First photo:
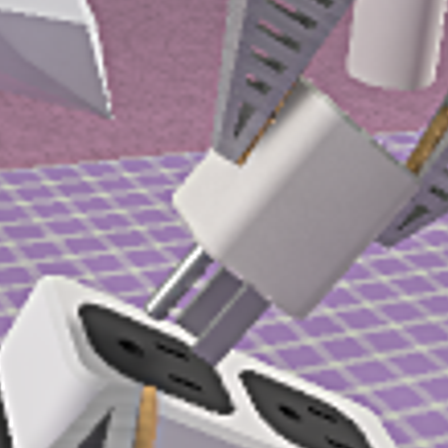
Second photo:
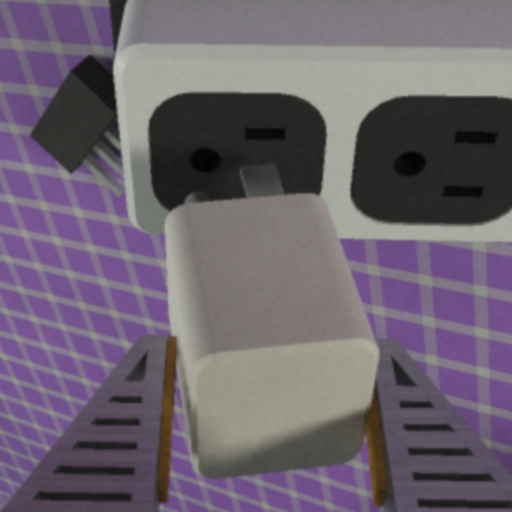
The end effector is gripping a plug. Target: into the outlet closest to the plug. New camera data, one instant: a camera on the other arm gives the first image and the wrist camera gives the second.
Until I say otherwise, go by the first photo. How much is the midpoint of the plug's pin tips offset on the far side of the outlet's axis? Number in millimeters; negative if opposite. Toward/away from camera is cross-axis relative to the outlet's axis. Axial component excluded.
-2.9
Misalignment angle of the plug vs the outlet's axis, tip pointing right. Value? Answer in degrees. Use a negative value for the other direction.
-9
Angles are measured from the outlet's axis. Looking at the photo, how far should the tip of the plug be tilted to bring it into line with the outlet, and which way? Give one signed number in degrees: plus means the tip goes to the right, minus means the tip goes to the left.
9°
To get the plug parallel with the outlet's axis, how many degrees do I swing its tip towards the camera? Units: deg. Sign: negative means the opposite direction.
-7
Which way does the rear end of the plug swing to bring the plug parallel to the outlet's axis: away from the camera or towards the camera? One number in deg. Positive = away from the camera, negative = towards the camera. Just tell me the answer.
-7
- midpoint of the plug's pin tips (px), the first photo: [174, 331]
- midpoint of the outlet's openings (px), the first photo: [157, 358]
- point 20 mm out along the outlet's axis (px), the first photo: [209, 274]
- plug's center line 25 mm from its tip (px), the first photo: [258, 232]
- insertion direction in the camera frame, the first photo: [-0.53, 0.80, 0.27]
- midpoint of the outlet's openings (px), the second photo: [236, 160]
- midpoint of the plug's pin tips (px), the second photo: [228, 197]
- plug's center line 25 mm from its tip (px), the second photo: [251, 289]
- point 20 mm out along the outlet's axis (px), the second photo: [233, 233]
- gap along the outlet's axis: 7.5 mm
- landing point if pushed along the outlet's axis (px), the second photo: [230, 171]
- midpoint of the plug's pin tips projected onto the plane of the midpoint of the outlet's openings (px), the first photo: [154, 362]
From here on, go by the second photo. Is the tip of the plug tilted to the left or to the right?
The tip is tilted to the left.
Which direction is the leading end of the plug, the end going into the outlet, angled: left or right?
left
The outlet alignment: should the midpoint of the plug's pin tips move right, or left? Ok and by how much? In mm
1.1 mm right
